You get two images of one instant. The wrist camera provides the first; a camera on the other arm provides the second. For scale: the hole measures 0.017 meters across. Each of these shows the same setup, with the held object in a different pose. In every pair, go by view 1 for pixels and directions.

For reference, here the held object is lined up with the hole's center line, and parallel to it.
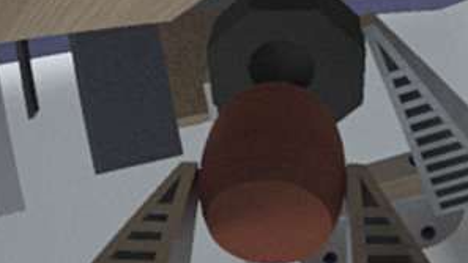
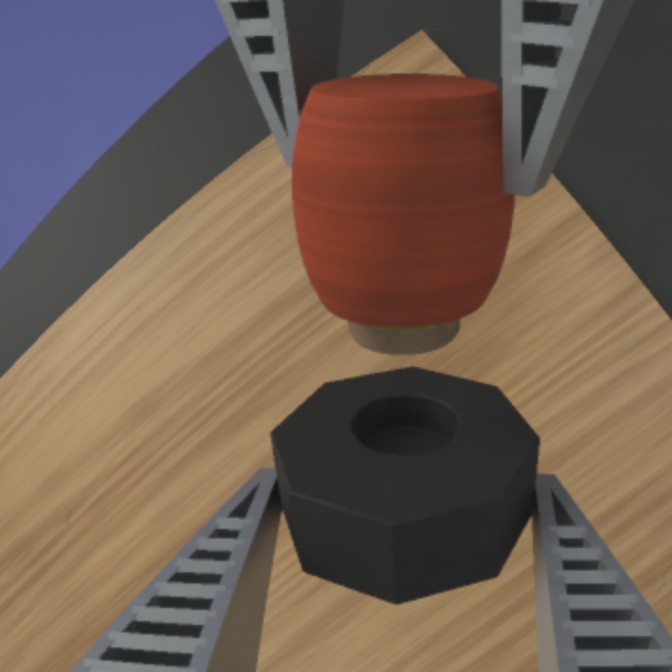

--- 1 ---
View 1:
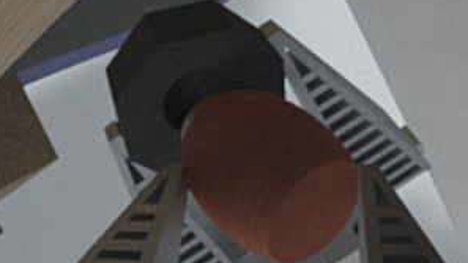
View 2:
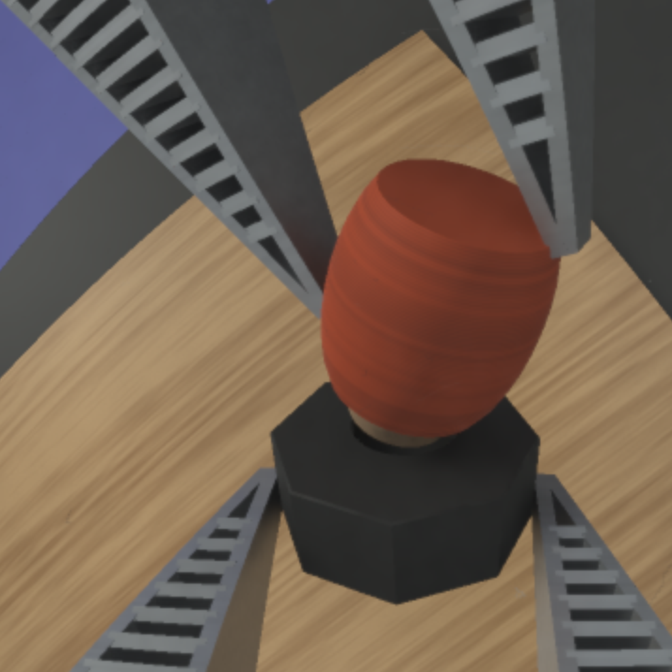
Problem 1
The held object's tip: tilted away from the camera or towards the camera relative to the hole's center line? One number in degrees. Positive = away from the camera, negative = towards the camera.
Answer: -5.4
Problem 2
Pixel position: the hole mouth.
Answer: (200,102)
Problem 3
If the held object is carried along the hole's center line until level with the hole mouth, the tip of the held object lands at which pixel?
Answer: (205,114)
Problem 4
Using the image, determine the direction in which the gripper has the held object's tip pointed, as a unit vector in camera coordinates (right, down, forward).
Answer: [-0.67, -0.53, 0.52]
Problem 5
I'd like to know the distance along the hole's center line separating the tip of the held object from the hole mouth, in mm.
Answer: 4.5

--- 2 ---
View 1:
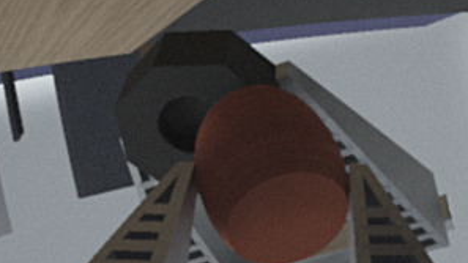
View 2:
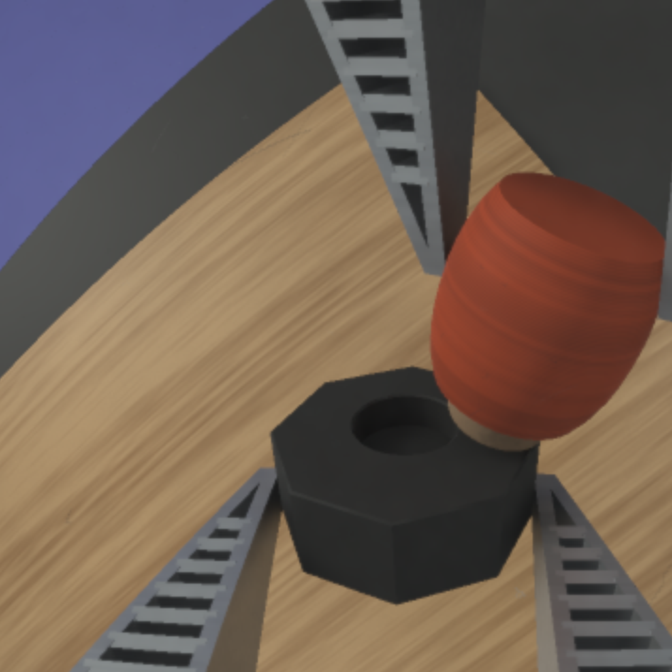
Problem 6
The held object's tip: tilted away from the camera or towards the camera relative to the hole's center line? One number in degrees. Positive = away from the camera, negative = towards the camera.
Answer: +4.9
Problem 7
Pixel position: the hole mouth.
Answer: (193,125)
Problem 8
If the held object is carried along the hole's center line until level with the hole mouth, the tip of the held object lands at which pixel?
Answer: (248,109)
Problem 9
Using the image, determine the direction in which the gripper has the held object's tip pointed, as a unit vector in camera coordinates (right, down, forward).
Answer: [-0.32, -0.64, 0.70]
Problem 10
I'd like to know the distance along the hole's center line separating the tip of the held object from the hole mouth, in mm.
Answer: 2.4

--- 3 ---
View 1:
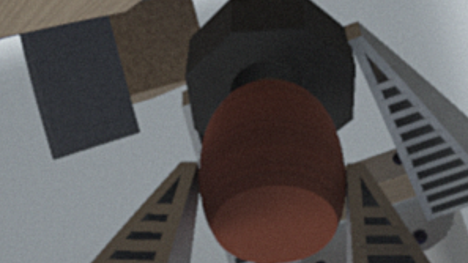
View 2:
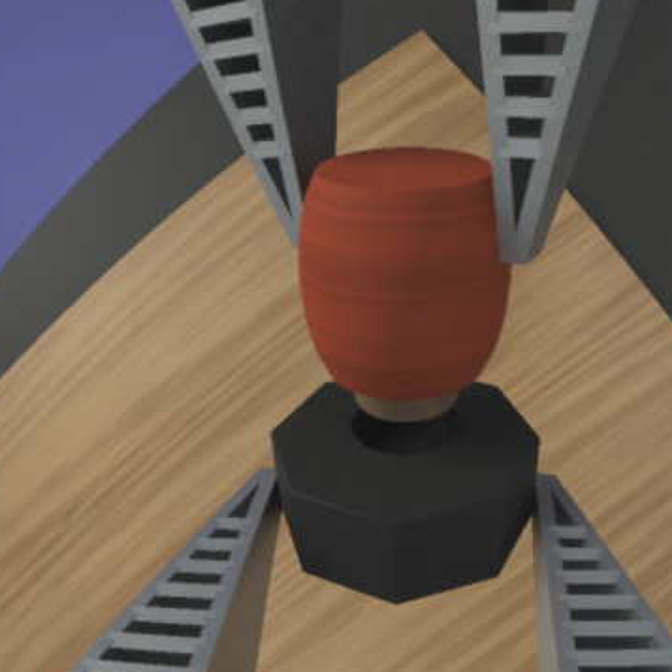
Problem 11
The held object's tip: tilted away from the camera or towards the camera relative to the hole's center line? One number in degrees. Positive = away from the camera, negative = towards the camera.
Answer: -0.1
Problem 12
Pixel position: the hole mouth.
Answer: (267,90)
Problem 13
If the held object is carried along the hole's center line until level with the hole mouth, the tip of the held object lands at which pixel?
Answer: (268,89)
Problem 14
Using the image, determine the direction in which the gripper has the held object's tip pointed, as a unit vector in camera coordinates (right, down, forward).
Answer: [-0.10, -0.74, 0.66]
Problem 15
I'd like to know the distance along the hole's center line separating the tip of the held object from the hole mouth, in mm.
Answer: 5.2

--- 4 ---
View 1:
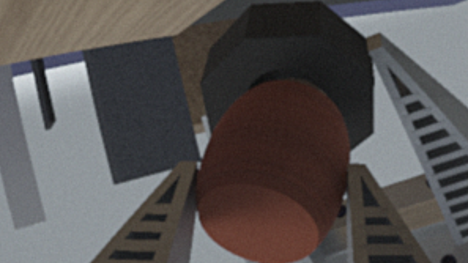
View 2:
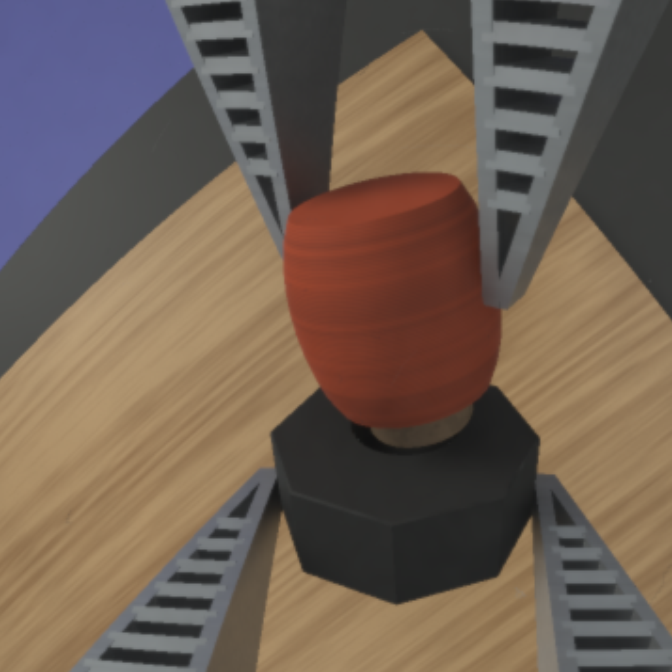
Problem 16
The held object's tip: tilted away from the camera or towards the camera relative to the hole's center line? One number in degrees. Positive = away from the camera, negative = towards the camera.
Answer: -4.2
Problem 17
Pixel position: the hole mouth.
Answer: (284,100)
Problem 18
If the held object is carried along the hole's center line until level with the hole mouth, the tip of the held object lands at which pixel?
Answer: (297,100)
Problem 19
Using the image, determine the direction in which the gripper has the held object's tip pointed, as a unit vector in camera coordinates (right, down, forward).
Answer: [0.17, -0.73, 0.66]
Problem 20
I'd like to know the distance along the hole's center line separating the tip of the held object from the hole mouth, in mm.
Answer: 1.6

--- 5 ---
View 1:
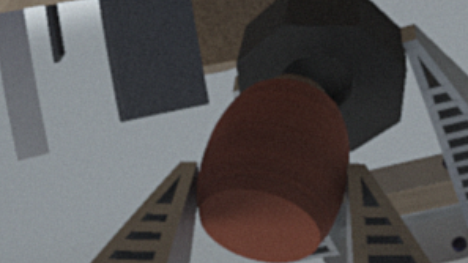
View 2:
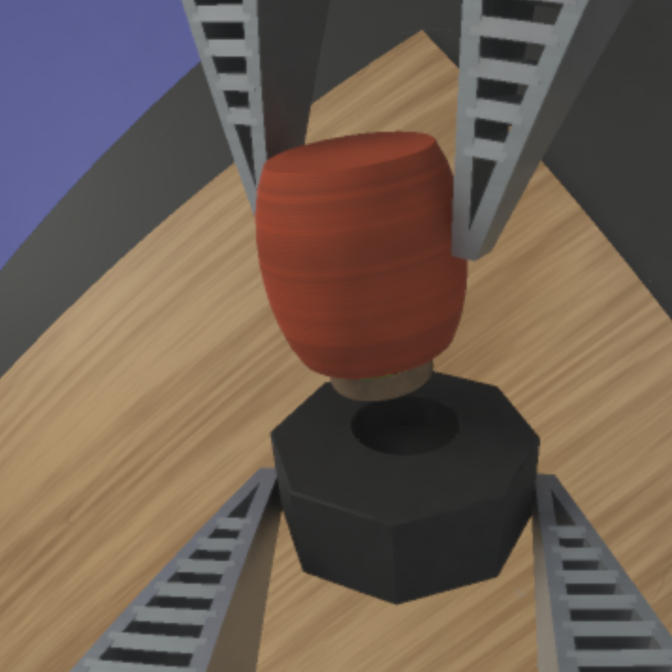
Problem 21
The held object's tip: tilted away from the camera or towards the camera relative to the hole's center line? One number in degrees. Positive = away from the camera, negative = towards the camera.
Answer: -2.4
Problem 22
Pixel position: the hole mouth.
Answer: (317,85)
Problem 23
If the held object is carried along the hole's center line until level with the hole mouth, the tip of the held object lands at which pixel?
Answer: (297,80)
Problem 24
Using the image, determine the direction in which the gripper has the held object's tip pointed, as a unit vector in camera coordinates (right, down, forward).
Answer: [0.15, -0.77, 0.62]
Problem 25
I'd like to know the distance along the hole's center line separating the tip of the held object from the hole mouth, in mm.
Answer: 7.0
